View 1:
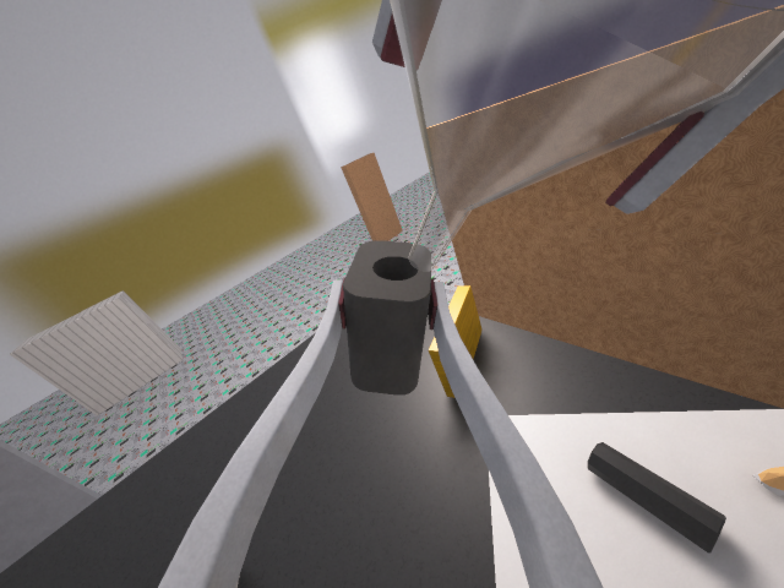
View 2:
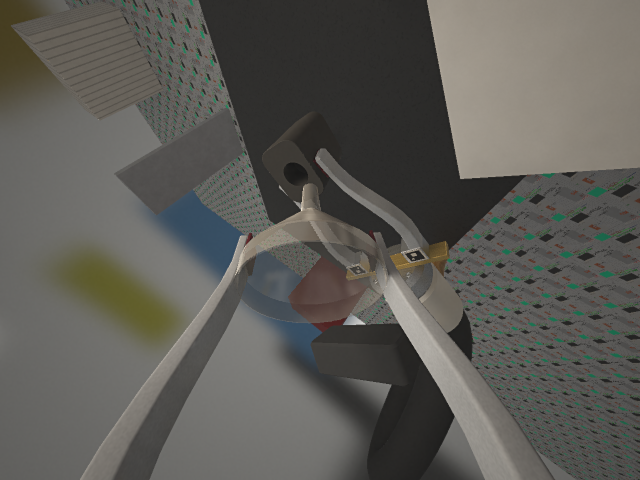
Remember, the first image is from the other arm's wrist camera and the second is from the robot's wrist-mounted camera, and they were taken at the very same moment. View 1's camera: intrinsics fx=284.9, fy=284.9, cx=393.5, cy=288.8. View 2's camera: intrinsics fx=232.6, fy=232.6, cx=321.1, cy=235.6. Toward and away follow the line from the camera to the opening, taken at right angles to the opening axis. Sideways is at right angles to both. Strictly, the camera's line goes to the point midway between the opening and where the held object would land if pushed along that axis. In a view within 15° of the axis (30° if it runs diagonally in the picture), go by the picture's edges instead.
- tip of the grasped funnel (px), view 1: [421, 261]
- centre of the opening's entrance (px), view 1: [395, 267]
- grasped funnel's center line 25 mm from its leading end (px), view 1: [454, 198]
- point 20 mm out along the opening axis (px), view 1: [397, 218]
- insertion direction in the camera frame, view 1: [-0.04, 0.81, 0.59]
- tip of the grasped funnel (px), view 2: [310, 189]
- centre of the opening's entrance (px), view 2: [295, 174]
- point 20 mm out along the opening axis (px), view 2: [283, 191]
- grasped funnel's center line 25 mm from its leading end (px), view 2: [310, 215]
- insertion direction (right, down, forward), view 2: [0.29, -0.68, 0.67]
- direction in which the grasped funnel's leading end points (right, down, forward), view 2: [-0.05, -0.72, 0.69]
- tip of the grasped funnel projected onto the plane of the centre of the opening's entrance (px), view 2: [315, 181]
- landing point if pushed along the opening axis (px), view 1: [419, 284]
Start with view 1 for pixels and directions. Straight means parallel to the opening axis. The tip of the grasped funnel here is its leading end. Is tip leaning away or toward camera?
away
